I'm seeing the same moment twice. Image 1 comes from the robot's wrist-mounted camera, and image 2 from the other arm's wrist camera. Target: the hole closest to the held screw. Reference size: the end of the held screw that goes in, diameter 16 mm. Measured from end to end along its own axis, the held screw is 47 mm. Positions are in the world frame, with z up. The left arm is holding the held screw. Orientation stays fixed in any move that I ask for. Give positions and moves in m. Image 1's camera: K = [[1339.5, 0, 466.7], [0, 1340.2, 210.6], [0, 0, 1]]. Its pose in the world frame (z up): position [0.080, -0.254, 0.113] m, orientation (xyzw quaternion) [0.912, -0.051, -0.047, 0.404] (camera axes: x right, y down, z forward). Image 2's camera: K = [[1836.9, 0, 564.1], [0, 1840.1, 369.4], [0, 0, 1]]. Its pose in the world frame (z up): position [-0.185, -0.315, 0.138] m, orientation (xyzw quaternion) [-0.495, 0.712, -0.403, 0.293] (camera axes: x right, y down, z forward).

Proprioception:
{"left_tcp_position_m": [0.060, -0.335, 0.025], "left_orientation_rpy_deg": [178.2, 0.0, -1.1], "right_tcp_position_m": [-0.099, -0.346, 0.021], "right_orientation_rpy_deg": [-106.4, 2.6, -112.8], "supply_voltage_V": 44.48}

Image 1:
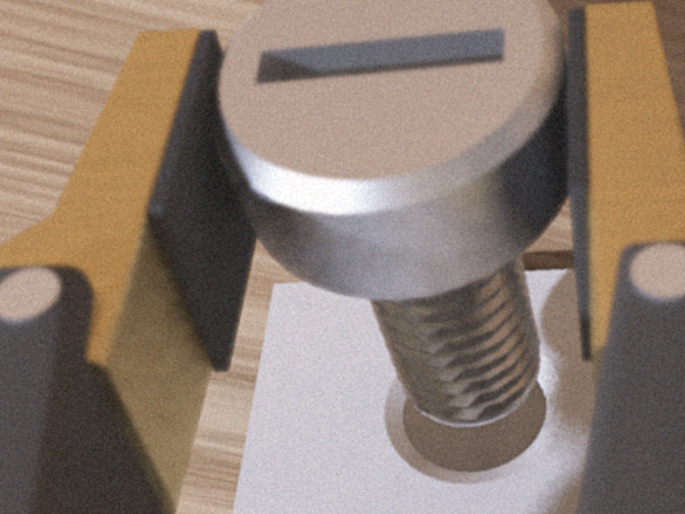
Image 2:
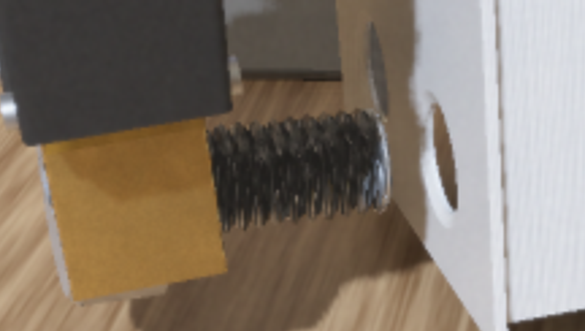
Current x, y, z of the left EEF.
[0.060, -0.335, 0.025]
